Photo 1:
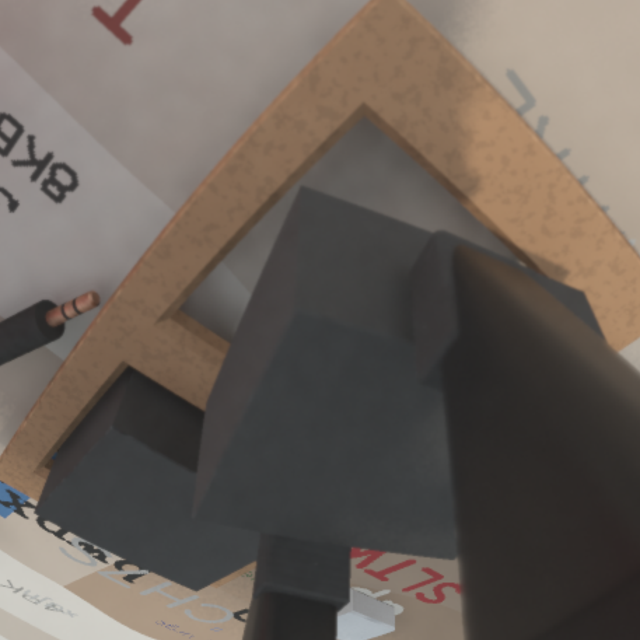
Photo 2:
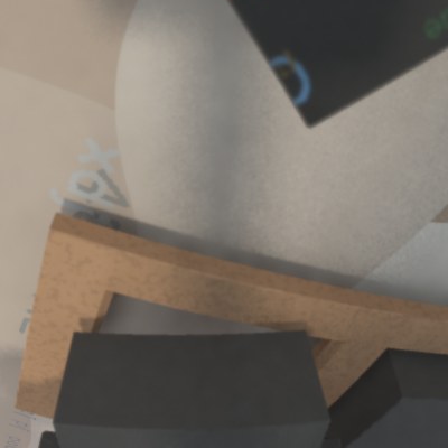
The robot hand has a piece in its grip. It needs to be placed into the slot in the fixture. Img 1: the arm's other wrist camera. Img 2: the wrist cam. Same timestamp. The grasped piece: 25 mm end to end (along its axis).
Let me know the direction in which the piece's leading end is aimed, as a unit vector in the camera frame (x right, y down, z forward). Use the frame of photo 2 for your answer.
[0.00, -0.35, 0.94]

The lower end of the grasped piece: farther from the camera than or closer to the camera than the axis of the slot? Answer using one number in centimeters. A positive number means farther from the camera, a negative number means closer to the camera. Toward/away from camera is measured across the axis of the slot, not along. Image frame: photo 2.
-0.27

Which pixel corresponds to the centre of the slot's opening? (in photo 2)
(190, 386)

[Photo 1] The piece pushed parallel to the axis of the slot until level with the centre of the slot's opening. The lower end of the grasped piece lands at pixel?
(384, 326)

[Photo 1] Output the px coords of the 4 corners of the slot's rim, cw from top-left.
(364, 120), (575, 319), (373, 455), (166, 325)

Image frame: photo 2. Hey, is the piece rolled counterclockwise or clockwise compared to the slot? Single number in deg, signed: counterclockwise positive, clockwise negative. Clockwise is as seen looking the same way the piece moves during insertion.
19

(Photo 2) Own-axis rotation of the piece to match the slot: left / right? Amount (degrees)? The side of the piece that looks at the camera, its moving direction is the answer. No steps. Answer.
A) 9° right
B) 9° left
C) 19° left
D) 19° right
D

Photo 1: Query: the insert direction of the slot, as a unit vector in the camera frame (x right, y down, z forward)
[0.00, -0.63, 0.78]

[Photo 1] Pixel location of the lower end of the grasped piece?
(384, 349)

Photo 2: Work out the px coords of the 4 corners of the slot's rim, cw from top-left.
(112, 298), (333, 345), (244, 441), (71, 408)

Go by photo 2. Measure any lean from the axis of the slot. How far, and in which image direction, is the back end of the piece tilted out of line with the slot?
2° to the right

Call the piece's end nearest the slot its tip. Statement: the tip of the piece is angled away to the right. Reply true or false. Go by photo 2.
false

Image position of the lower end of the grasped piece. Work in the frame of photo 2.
(188, 400)

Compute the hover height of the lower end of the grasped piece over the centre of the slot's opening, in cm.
0.61

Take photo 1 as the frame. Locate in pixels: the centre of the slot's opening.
(369, 322)

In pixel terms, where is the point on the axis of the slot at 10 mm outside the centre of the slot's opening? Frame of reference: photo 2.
(189, 419)

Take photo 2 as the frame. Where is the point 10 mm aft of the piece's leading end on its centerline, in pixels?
(189, 434)

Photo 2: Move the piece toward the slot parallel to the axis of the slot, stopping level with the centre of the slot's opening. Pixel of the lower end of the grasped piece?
(189, 380)

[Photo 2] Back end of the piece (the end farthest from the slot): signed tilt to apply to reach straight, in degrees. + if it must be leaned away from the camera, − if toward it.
5°

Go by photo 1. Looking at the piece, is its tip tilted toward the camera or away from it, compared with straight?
toward

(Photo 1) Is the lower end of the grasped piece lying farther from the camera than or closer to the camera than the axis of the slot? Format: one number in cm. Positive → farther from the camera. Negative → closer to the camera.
0.09

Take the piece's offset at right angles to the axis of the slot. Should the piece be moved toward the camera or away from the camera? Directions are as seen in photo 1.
toward the camera
